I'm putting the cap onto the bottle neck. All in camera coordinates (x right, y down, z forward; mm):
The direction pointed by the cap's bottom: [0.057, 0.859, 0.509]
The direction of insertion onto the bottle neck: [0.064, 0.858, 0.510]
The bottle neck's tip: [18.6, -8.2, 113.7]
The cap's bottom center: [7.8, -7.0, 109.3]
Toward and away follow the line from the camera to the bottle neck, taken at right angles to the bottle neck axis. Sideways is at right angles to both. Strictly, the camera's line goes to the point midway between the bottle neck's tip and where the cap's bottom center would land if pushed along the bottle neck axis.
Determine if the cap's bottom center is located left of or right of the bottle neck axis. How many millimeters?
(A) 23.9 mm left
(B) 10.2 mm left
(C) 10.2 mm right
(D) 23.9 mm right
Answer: B
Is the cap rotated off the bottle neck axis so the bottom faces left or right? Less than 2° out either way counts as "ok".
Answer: ok
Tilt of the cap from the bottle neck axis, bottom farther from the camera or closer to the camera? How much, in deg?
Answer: 0°
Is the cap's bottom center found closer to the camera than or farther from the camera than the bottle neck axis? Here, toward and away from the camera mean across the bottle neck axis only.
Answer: Closer
